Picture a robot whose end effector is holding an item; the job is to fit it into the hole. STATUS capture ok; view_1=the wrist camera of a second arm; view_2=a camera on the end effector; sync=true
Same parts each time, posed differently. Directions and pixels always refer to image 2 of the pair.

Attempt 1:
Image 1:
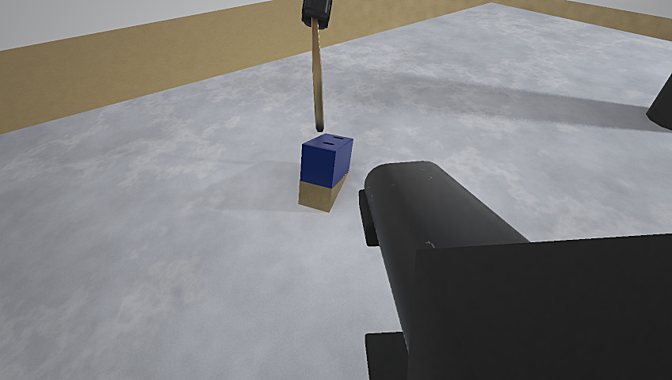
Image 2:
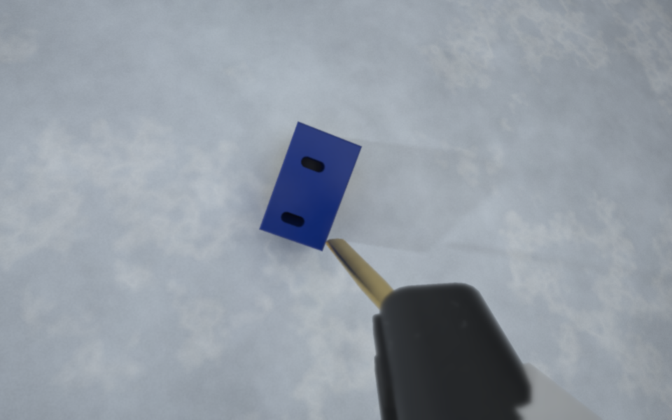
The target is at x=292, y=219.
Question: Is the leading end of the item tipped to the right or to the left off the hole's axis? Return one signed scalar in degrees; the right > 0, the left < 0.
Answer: -8

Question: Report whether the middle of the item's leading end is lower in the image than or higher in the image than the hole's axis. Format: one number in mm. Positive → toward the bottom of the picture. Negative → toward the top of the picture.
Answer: 10

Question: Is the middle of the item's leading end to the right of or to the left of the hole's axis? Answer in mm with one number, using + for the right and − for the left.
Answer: 20

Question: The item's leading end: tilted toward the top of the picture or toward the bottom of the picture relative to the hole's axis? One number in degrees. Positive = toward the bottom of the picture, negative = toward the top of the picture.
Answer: -3

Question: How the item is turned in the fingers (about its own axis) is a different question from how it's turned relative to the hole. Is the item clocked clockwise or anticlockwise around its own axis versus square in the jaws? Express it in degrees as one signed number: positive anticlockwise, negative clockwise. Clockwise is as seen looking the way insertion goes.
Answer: -5

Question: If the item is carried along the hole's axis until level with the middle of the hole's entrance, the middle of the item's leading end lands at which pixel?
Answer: x=333, y=239

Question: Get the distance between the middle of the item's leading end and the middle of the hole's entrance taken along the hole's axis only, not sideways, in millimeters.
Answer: 2 mm

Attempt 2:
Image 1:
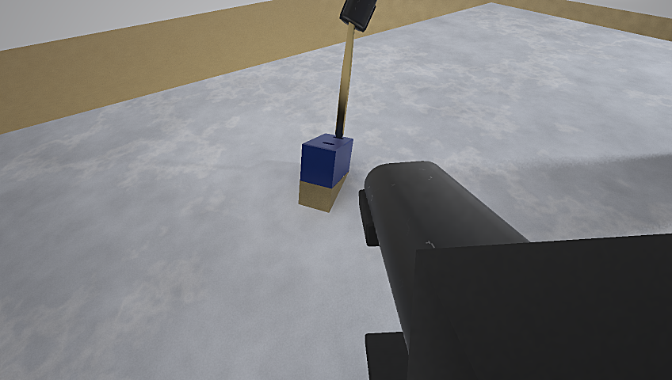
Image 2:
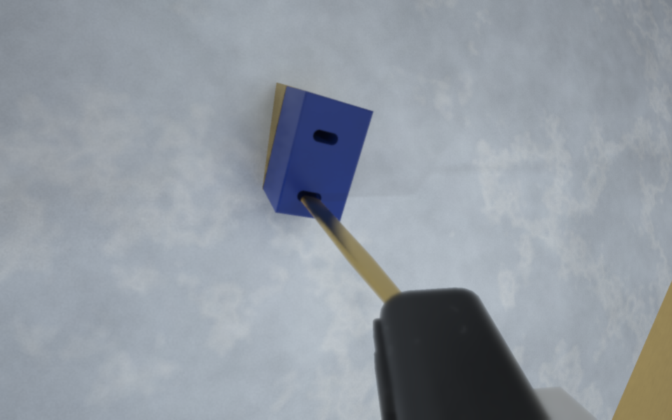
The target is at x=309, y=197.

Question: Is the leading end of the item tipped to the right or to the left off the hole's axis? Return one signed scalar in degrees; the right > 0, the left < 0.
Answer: 0

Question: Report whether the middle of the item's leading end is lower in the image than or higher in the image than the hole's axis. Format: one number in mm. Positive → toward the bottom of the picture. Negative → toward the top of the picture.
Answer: 0

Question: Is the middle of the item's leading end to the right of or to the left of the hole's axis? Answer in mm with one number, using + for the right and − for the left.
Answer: 0

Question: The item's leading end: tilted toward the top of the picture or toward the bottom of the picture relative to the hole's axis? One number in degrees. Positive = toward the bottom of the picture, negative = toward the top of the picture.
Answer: 0

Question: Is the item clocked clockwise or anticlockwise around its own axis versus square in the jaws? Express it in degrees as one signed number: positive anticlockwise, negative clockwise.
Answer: -21

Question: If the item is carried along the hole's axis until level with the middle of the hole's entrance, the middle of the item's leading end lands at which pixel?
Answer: x=308, y=198

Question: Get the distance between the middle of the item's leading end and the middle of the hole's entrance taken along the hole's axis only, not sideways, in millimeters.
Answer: 0 mm
